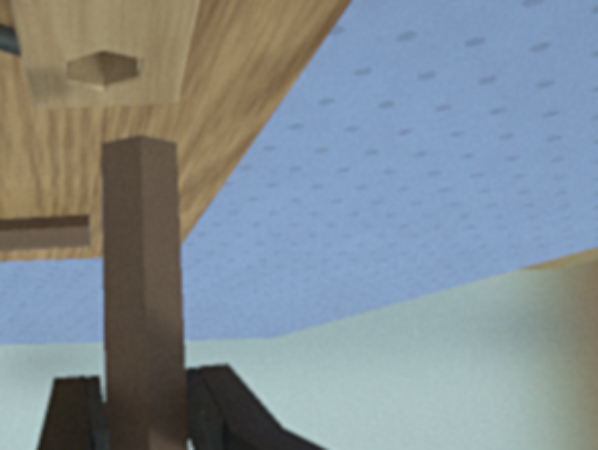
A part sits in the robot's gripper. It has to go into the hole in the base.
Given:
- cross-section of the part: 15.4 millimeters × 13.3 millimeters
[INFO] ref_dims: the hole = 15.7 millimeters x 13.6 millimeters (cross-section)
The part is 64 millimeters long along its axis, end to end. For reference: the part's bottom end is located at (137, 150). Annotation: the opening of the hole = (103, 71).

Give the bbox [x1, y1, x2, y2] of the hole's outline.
[66, 52, 140, 88]
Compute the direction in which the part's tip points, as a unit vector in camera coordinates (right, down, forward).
[-0.02, -0.97, 0.23]
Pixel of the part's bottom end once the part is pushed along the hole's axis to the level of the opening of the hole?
(132, 66)
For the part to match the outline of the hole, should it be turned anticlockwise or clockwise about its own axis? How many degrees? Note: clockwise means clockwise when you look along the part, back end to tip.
anticlockwise, 1.3°
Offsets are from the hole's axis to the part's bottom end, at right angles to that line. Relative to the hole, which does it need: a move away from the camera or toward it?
away
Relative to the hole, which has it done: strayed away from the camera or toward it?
toward
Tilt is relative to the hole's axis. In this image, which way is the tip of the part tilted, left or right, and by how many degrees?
Right, 1.9 degrees
